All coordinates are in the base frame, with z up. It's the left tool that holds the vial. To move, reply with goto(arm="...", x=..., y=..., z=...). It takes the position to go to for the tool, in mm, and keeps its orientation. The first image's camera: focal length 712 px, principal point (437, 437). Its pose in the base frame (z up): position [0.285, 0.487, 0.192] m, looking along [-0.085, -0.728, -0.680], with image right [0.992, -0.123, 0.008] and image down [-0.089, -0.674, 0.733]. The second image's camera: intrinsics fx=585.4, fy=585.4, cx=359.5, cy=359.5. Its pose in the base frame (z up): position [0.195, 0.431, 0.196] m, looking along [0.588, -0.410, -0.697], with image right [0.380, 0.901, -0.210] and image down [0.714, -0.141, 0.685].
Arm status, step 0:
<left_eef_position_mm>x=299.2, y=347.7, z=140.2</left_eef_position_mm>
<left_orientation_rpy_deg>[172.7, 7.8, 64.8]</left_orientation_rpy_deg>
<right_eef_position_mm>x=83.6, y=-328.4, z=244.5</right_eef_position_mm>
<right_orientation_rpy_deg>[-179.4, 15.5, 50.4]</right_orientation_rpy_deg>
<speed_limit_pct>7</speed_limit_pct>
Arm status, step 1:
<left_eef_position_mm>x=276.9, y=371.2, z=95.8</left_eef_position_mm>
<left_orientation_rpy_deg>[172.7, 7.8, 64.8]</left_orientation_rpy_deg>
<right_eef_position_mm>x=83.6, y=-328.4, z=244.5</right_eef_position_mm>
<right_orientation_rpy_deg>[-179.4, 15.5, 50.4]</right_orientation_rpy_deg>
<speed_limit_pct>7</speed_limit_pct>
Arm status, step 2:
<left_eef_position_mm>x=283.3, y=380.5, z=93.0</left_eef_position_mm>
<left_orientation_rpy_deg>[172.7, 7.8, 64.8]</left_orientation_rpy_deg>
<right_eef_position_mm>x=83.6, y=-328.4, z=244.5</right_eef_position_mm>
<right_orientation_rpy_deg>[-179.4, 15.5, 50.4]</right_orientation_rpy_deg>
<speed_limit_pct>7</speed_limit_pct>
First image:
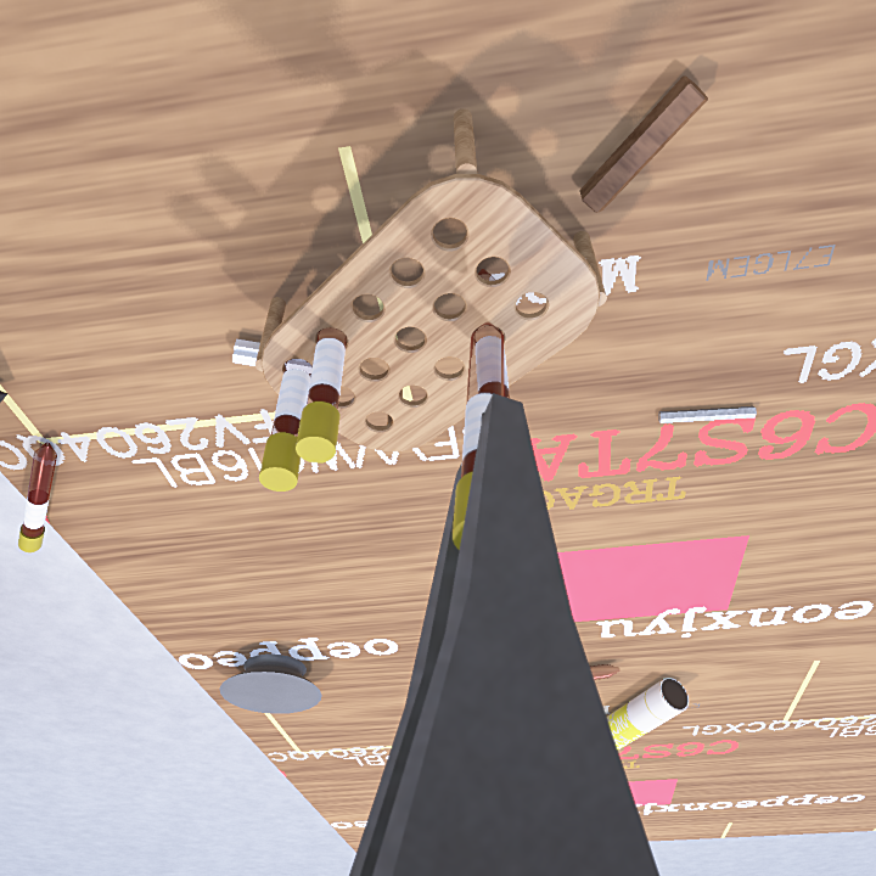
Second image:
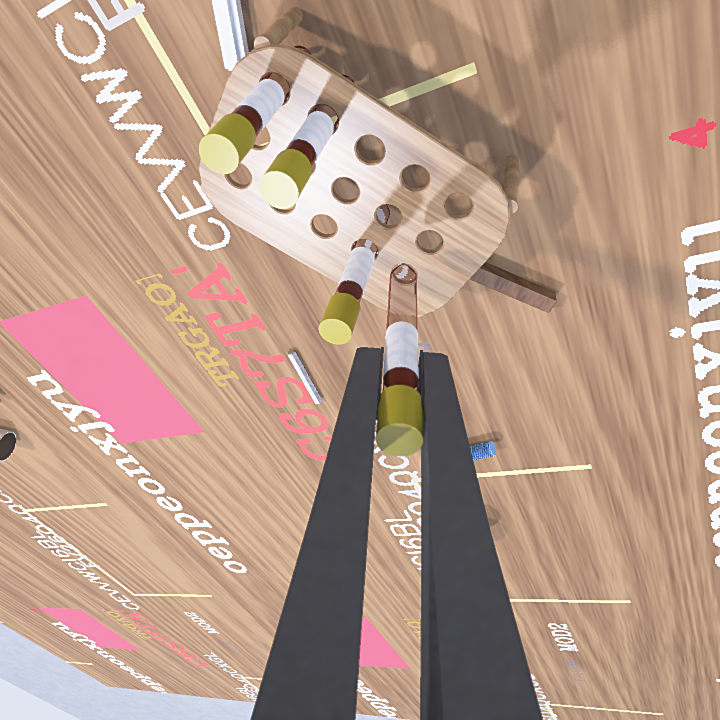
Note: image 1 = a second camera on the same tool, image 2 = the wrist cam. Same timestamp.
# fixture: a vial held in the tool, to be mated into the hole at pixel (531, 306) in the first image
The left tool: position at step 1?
x=276.9, y=371.2, z=95.8
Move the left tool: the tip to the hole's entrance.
goto(arm="left", x=295.6, y=373.9, z=78.4)
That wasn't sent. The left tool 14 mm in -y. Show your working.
Now at x=283.3, y=380.5, z=93.0
Move by x=0.0, y=-14.0, z=0.0
x: 283.3 + 0.0 = 283.3
y: 380.5 - 14.0 = 366.5
z: 93.0 + 0.0 = 93.0
Answer: goto(arm="left", x=283.3, y=366.5, z=93.0)
